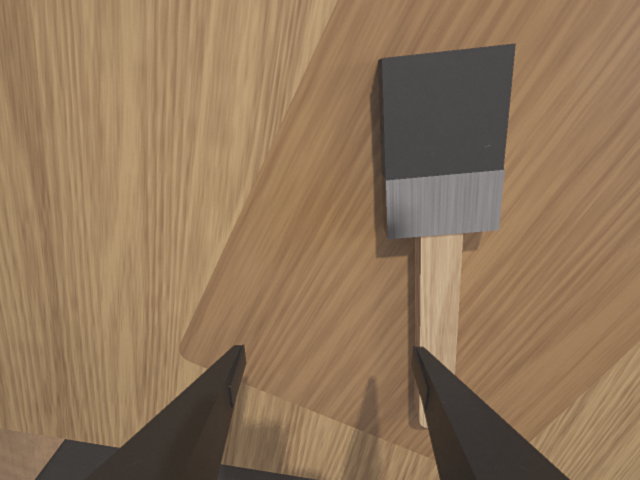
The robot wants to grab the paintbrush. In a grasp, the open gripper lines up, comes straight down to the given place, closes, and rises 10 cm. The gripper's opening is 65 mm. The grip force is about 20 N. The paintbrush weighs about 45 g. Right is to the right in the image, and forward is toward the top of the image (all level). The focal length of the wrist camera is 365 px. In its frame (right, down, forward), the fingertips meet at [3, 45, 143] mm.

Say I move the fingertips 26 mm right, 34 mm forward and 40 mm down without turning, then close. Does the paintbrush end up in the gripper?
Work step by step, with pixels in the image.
Open fingertips: [313, 235] and [457, 235]
Their height above the table: 5 mm
Way in: a finger hits the paintbrush at [464, 232].
Answer: No

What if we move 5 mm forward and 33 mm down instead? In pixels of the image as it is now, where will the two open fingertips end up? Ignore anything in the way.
[259, 298] and [398, 299]

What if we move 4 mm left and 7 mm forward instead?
[232, 339] and [402, 341]

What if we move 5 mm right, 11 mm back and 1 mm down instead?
[261, 374] and [422, 376]

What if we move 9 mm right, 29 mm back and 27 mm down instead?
[279, 364] and [412, 366]
